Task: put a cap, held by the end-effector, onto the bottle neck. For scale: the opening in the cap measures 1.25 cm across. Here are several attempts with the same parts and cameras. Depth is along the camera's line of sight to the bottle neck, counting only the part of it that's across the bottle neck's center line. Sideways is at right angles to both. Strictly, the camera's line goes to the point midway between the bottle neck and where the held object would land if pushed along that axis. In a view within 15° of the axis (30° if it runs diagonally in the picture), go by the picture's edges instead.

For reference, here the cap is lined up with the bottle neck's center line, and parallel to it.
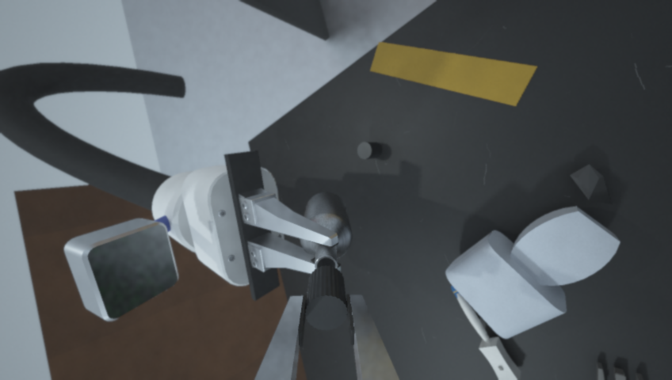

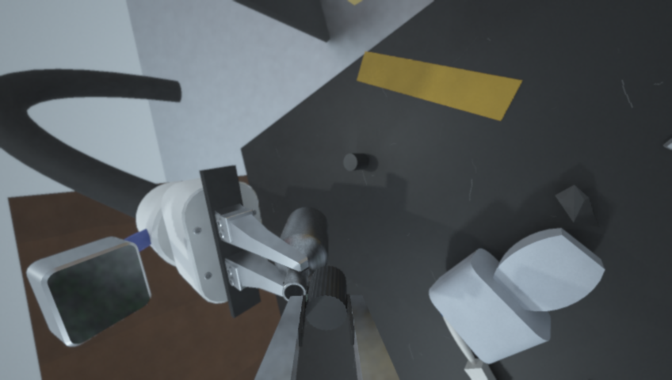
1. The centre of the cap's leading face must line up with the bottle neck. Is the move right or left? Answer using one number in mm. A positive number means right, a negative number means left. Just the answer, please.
-15.5
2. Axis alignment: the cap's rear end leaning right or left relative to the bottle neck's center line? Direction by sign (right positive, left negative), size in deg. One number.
-2.8
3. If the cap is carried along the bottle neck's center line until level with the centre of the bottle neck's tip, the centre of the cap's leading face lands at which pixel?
[328, 275]

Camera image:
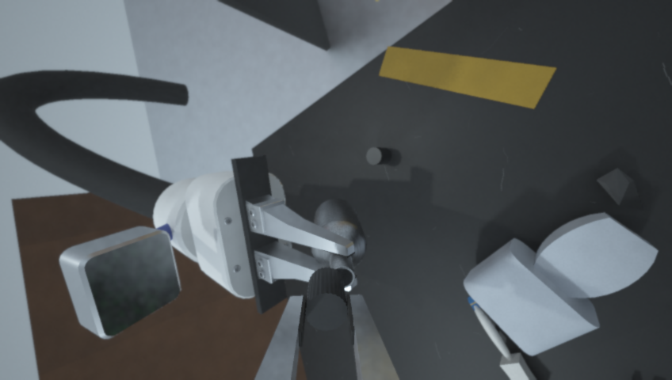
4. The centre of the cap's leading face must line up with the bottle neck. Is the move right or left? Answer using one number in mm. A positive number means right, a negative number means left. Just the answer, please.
+7.7
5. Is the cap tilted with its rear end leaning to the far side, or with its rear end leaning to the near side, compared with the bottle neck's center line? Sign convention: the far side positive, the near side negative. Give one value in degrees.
-3.1
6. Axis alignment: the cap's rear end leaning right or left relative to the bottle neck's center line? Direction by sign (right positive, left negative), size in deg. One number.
+0.3
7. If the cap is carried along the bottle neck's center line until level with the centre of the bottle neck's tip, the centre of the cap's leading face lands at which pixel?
[326, 281]

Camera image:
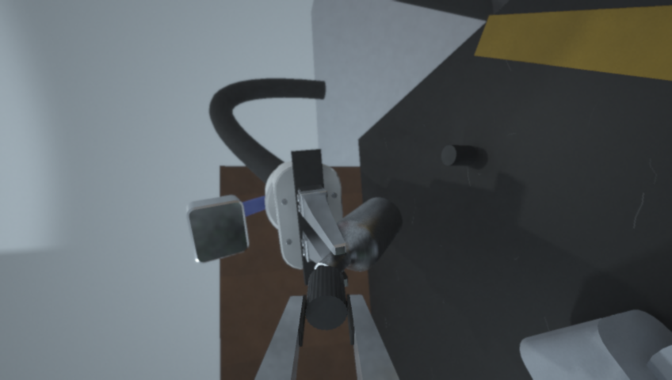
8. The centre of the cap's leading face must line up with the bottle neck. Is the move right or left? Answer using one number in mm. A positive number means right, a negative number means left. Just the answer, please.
-3.1
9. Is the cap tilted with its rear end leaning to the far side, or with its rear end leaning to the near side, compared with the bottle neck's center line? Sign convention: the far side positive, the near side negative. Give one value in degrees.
-21.9
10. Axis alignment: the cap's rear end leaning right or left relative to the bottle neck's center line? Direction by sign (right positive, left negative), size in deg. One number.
+25.0
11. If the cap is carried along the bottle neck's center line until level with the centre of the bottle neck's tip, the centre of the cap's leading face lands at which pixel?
[332, 274]

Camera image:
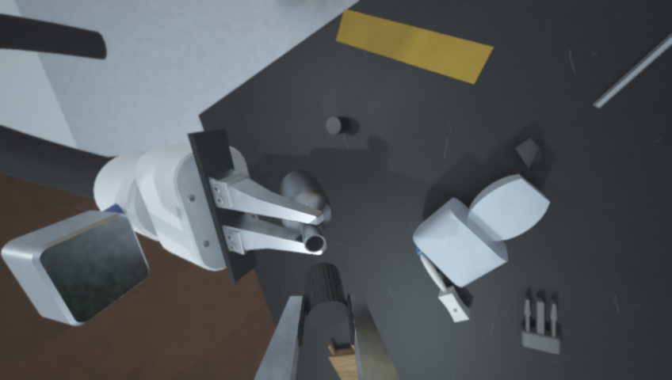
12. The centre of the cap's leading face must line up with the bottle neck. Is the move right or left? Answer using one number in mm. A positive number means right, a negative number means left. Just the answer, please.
+0.8
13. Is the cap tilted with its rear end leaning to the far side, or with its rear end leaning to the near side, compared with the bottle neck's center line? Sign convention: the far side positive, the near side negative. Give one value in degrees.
+5.7
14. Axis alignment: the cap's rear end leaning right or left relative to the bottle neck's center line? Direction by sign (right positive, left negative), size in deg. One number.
-3.8
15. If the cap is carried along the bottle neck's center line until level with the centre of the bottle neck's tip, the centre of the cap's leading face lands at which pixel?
[314, 249]

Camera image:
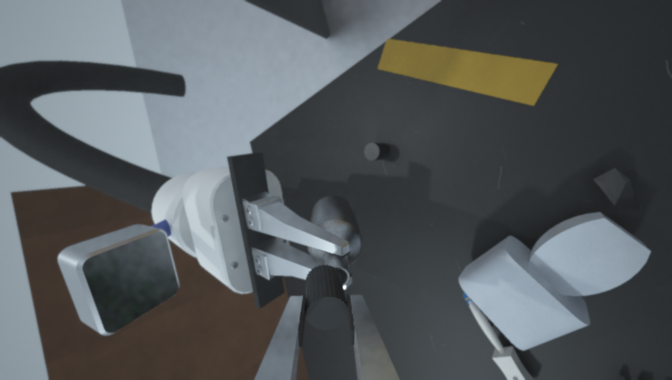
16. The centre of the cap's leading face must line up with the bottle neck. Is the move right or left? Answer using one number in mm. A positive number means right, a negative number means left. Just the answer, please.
+6.5
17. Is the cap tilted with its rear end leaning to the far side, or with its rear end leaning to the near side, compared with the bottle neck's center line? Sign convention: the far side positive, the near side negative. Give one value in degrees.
+3.0
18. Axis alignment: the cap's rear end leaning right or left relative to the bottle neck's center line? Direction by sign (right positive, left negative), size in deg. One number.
+4.6
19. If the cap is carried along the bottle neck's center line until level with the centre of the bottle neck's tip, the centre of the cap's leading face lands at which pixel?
[323, 275]

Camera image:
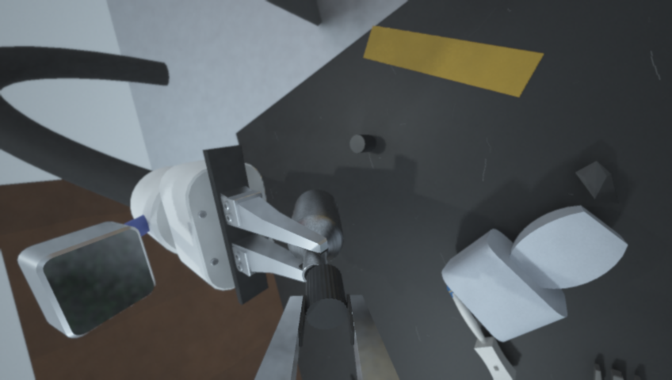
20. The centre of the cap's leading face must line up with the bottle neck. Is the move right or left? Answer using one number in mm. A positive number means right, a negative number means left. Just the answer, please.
-4.3
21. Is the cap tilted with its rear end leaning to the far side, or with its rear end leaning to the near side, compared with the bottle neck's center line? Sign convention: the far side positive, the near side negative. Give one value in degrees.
+4.0
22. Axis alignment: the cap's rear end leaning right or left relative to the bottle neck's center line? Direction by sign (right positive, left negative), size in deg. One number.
+2.5
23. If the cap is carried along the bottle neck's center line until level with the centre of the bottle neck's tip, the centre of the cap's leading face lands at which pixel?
[323, 276]

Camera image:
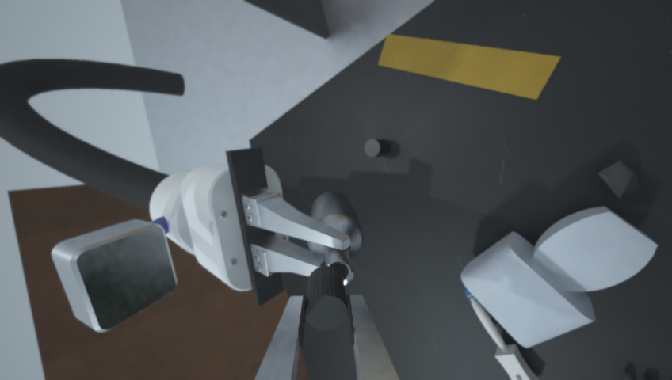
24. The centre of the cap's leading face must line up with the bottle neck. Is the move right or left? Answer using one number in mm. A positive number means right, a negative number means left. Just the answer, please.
+5.9
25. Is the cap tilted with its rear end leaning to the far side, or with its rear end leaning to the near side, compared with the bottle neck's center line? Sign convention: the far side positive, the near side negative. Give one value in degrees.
0.0
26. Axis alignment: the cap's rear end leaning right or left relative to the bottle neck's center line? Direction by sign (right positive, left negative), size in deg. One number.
+0.4
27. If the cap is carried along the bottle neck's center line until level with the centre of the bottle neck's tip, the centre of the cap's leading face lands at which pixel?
[326, 278]
